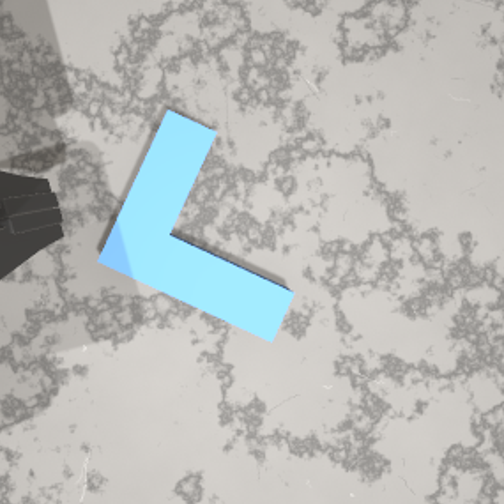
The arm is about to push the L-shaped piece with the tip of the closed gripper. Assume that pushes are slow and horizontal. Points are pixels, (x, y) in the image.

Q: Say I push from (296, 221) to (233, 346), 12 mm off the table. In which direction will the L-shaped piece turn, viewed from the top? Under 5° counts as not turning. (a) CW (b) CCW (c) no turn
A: a
